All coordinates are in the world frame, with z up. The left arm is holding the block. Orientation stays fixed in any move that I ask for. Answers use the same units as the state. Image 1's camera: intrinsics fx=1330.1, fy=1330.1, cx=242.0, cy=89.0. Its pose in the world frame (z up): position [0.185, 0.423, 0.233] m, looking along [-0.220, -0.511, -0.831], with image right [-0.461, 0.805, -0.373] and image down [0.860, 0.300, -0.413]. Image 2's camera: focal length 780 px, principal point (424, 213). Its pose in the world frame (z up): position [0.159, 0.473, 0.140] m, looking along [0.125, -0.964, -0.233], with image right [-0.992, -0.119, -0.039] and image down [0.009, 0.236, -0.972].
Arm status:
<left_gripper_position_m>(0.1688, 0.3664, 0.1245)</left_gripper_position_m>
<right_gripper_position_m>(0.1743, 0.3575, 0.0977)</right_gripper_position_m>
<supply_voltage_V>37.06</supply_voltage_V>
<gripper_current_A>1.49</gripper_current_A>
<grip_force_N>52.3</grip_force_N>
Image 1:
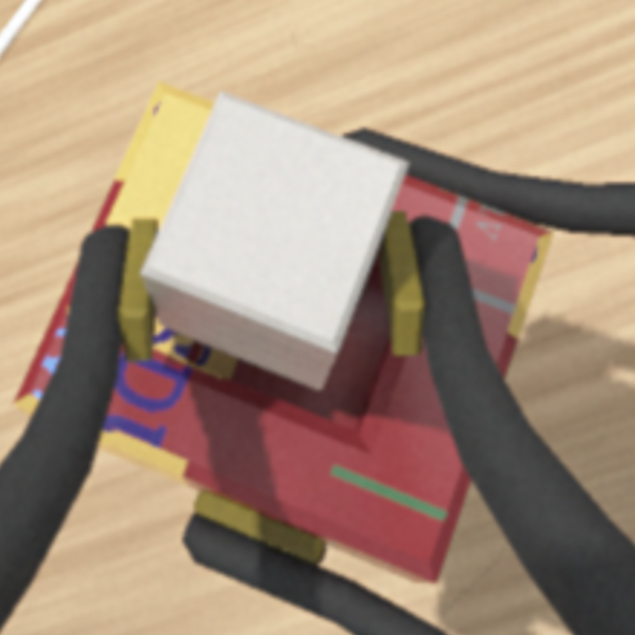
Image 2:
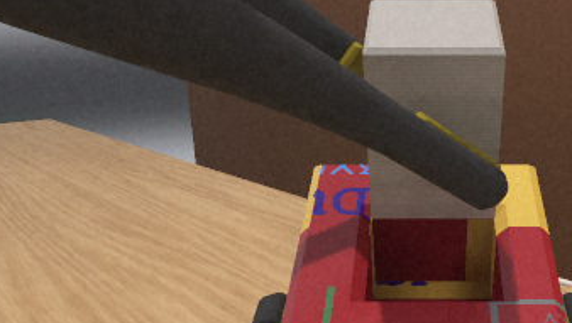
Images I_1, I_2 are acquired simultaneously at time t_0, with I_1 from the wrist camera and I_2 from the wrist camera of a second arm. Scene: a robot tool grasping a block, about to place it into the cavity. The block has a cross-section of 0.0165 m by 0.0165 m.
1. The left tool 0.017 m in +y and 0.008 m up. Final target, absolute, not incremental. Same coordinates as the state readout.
(0.1688, 0.3834, 0.1325)
